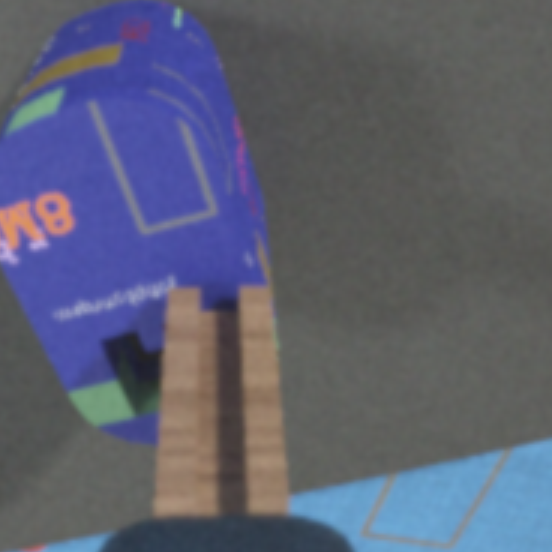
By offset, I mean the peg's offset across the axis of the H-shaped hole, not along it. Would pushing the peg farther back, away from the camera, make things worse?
No

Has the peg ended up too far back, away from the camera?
No

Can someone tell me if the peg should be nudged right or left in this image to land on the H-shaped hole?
It should be nudged left.

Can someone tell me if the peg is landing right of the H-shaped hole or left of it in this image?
It's landing right of it.

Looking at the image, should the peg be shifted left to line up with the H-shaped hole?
Yes

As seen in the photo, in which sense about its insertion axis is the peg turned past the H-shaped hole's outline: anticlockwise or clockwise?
clockwise
